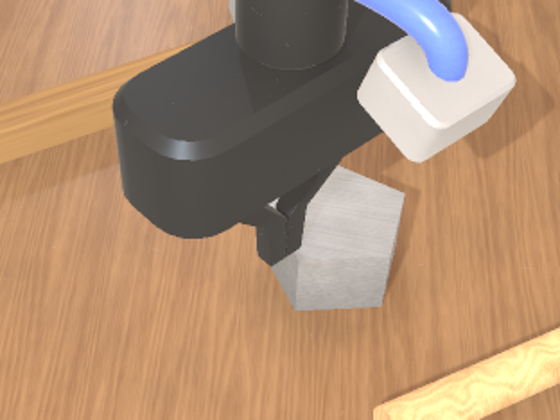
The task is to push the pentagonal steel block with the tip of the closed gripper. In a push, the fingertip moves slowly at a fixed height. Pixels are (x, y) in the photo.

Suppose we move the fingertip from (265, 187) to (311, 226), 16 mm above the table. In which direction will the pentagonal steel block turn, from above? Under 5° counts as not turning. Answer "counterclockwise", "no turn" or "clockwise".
no turn
